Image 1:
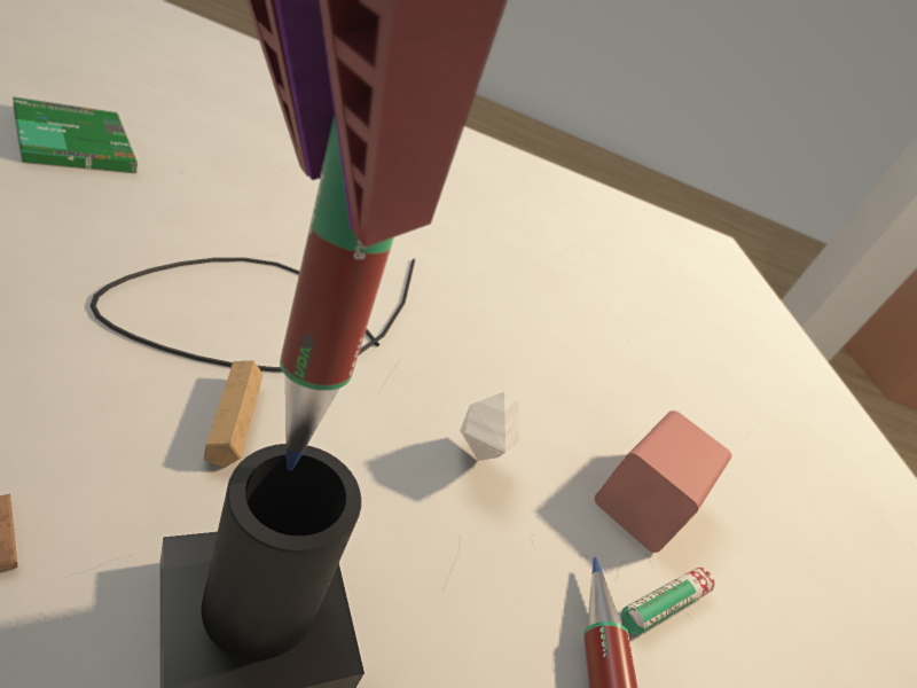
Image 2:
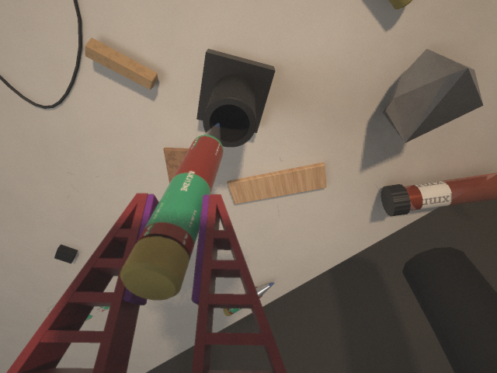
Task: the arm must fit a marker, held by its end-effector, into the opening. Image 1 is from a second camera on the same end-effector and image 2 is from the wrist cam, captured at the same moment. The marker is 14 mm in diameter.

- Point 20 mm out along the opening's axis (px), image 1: (318, 428)
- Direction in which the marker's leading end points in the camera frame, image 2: [0.08, -0.57, 0.81]
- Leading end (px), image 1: (289, 468)
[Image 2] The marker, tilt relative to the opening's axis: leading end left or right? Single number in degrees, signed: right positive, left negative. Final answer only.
4
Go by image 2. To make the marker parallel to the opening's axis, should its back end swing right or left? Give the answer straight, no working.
Right
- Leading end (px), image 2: (218, 124)
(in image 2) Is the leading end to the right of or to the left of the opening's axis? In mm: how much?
5.7 mm left
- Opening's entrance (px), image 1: (297, 492)
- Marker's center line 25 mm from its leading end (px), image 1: (313, 379)
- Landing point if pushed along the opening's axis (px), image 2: (218, 123)
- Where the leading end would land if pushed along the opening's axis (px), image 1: (288, 471)
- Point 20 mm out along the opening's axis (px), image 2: (226, 141)
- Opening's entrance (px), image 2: (229, 124)
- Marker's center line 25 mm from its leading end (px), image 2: (208, 146)
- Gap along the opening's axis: 1.1 mm
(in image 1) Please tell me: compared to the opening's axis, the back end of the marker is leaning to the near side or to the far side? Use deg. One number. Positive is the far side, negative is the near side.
4
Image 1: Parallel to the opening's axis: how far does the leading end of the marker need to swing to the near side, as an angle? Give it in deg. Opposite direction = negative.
-4
